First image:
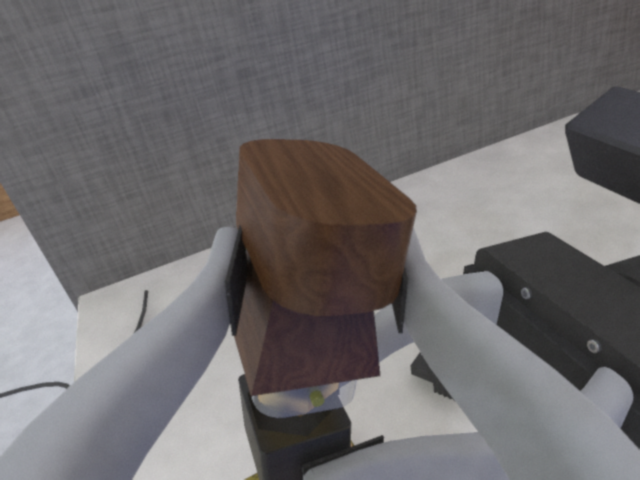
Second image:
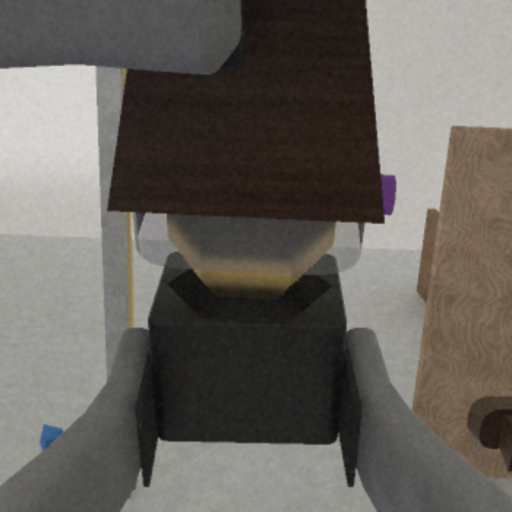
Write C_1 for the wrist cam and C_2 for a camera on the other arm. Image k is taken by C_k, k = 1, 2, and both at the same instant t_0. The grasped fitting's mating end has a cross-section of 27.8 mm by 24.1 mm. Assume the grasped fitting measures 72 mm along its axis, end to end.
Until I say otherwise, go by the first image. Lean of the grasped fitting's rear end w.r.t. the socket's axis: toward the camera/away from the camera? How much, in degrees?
Away, 4°
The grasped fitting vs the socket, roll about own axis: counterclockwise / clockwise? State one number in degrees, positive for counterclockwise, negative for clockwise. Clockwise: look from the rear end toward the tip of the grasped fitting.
-1
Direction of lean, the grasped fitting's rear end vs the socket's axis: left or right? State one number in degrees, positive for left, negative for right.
-8
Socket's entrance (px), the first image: (291,399)
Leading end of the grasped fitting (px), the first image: (291,392)
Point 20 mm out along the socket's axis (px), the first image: (289,351)
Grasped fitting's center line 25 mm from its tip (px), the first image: (299,327)
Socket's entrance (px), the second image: (249,284)
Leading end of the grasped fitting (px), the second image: (249,269)
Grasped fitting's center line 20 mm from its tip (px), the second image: (252,161)
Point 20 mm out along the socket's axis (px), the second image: (249,172)
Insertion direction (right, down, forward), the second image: [0.00, 0.85, 0.53]
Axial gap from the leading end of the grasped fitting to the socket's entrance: 2.8 mm
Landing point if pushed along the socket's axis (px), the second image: (249,284)
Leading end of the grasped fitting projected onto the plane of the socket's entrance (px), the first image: (291,398)
